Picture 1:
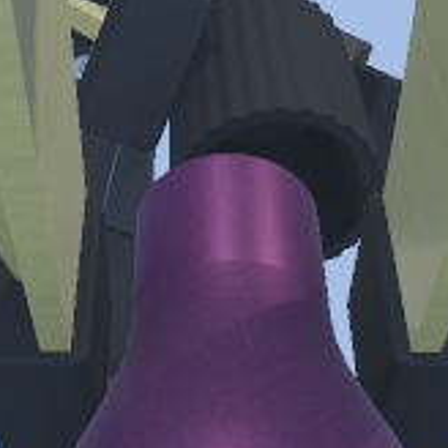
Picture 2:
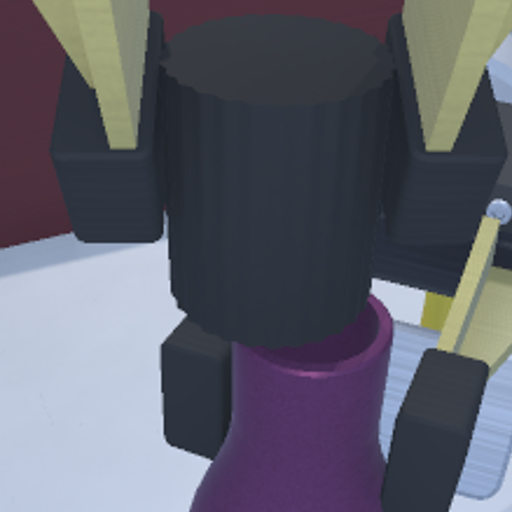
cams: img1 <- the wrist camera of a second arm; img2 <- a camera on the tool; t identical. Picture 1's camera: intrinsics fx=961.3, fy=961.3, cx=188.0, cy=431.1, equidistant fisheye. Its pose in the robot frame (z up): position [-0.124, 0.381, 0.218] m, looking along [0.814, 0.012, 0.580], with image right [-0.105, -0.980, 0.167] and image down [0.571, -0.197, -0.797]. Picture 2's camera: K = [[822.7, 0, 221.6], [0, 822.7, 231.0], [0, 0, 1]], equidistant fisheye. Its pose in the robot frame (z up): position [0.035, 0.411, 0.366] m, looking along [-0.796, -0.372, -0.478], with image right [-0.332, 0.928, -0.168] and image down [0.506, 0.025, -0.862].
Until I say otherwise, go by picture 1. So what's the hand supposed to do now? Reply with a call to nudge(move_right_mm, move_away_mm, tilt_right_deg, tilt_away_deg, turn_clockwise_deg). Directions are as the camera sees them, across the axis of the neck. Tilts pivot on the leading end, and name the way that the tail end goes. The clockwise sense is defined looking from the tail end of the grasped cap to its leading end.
nudge(-6.3, -0.3, 2, -2, 0)

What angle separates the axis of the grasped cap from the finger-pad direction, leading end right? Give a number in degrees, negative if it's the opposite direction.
0.1

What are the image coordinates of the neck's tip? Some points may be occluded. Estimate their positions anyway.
[227, 221]

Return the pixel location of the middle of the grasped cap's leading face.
[278, 196]

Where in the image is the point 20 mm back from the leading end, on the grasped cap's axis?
[264, 106]

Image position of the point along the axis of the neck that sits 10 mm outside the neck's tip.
[224, 168]

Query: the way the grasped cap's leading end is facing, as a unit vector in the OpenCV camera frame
[0.02, 0.79, -0.61]

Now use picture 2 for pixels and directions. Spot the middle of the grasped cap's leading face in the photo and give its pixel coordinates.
[270, 280]

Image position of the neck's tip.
[313, 319]

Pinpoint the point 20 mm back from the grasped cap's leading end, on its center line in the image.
[275, 145]

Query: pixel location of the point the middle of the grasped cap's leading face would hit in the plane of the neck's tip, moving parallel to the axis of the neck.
[269, 306]

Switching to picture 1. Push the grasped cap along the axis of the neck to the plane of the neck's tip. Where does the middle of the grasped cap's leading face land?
[280, 220]
